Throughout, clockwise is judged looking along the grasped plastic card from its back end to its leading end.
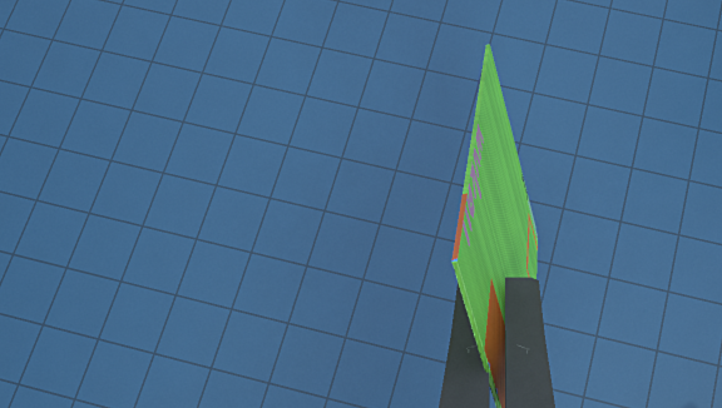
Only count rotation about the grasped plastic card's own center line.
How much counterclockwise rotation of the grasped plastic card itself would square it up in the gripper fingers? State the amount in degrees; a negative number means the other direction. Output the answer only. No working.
-13
